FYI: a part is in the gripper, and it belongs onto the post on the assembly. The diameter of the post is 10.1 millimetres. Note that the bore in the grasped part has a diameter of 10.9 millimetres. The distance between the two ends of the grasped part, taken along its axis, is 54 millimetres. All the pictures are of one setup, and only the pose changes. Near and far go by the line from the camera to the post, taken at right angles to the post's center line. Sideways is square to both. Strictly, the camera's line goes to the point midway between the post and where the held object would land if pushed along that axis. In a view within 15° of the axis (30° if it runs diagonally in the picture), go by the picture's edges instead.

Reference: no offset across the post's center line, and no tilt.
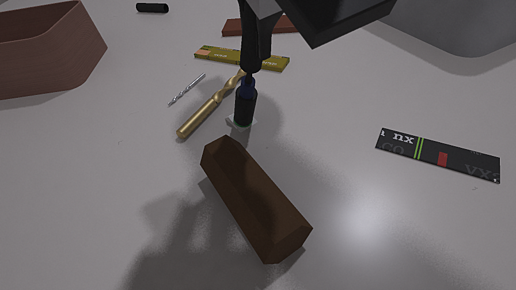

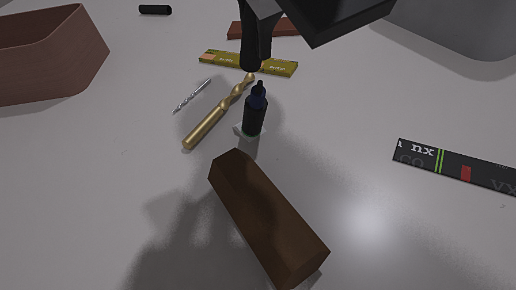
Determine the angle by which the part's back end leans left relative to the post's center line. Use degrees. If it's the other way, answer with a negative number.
-1
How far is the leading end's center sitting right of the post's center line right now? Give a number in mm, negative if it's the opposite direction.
-7.5
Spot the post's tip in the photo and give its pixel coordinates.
(260, 81)

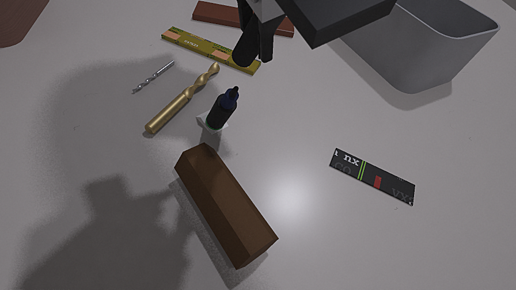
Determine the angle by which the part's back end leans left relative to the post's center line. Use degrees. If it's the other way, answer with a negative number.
-2
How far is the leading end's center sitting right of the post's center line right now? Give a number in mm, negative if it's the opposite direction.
-6.6
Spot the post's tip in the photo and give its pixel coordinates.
(236, 88)

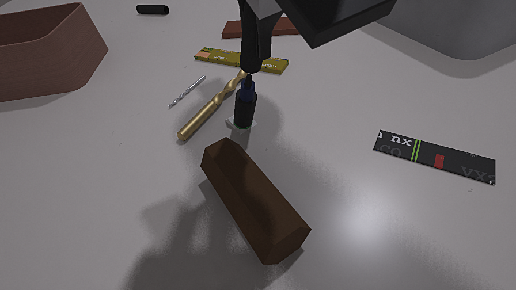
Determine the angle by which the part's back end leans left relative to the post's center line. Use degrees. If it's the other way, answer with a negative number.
0
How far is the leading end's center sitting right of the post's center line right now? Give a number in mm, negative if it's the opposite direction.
-0.1
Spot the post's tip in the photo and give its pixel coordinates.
(249, 75)
